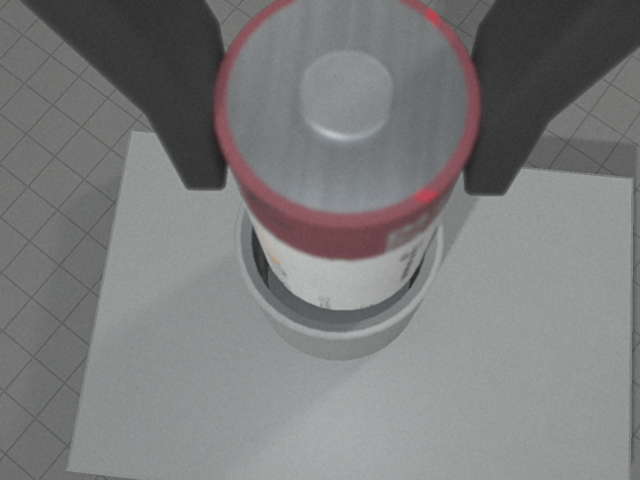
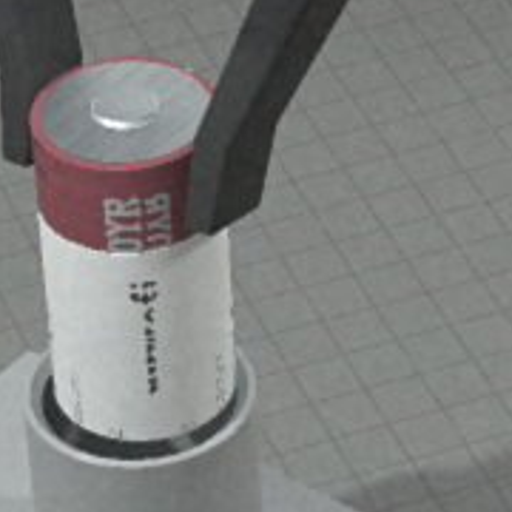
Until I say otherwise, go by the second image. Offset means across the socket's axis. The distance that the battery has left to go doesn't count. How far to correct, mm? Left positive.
1.2 mm
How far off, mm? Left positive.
-1.2 mm
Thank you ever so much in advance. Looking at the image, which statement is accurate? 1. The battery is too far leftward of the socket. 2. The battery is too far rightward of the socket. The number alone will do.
2
